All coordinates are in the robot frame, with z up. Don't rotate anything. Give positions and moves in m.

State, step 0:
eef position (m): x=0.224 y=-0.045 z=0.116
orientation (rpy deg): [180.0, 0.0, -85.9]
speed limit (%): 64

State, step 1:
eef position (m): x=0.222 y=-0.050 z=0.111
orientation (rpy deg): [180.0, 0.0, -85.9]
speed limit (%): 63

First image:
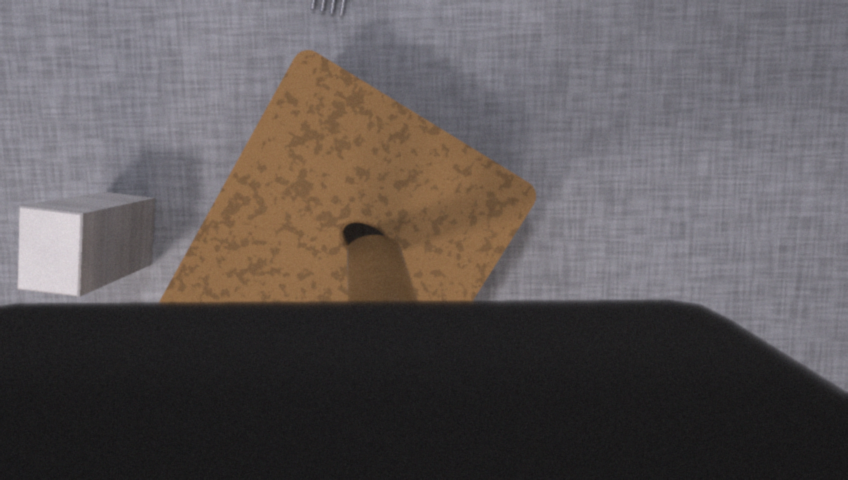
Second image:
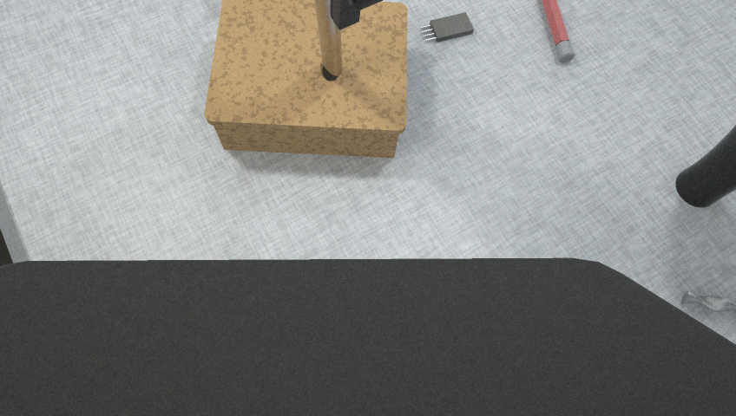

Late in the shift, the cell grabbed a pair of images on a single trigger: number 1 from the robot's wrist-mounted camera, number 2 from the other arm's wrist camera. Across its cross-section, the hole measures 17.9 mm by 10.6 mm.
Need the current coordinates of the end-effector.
x=0.222 y=-0.050 z=0.111
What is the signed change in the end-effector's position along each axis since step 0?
x=-0.002 y=-0.005 z=-0.005
